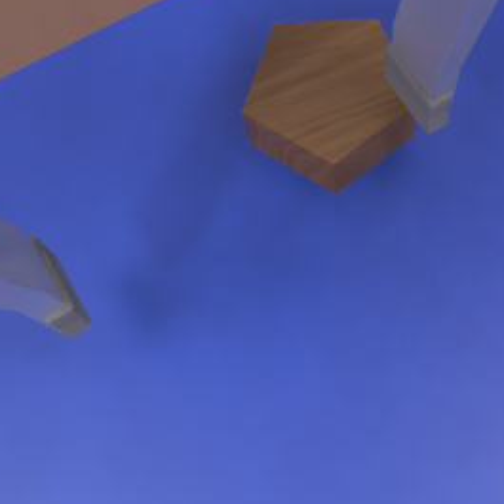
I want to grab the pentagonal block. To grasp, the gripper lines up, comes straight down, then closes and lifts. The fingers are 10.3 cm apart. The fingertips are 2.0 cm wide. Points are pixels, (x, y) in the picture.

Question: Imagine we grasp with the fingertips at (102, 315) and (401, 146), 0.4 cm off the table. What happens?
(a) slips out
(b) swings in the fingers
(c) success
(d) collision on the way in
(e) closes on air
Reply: d
